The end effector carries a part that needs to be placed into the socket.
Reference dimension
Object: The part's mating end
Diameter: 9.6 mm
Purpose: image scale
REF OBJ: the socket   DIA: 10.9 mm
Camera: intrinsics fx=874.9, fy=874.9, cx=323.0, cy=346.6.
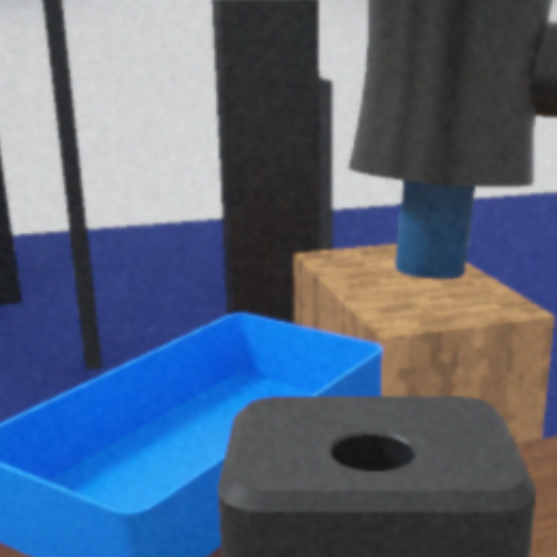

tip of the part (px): [429, 271]
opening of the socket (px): [372, 450]
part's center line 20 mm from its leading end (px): [445, 120]
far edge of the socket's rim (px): [374, 432]
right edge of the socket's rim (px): [413, 452]
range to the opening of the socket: 11.8 cm
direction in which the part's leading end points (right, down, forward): [-0.07, 0.95, 0.29]
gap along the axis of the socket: 21.7 mm
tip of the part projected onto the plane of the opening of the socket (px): [423, 416]
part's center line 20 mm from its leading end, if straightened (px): [436, 121]
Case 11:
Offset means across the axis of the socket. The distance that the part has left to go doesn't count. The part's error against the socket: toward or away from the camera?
Away
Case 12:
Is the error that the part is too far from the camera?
Yes
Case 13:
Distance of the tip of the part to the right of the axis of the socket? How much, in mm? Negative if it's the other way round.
+6.8
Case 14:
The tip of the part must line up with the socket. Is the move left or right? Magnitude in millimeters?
6.8 mm left
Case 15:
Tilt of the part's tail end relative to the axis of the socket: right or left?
right
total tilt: 5°
